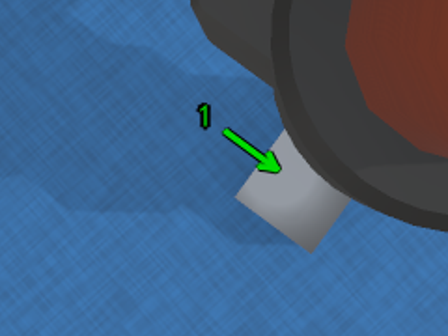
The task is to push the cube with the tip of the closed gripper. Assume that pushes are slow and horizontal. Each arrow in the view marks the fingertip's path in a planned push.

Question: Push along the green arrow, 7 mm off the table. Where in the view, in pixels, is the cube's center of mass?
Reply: (299, 185)

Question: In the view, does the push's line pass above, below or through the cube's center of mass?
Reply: Through it

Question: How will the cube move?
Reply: It slides along with almost no turn.
